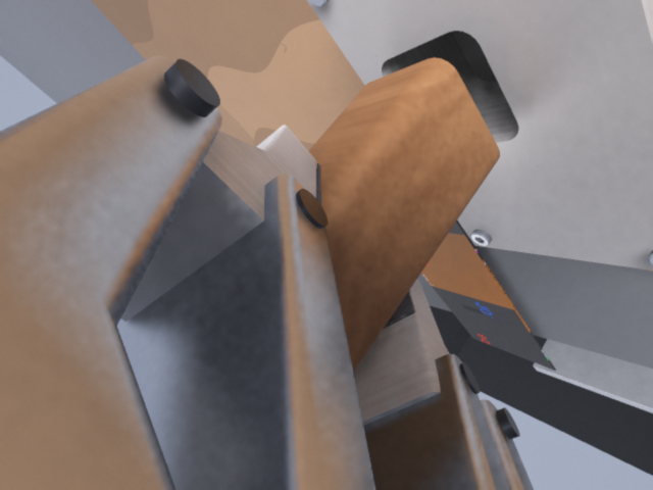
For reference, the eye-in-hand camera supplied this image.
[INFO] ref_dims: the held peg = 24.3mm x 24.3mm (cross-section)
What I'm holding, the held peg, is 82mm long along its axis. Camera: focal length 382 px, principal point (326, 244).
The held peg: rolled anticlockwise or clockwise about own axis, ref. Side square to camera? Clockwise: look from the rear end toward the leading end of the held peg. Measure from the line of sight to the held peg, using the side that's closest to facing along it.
clockwise
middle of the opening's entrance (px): (445, 99)
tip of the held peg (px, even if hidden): (431, 118)
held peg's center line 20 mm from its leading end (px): (375, 190)
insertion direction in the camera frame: [0.60, -0.76, 0.26]
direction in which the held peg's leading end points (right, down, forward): [0.60, -0.76, 0.26]
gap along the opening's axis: 6 mm
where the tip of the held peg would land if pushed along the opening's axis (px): (445, 99)
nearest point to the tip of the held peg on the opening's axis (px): (431, 118)
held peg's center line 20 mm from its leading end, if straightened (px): (375, 190)
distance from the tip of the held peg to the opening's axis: 0 mm
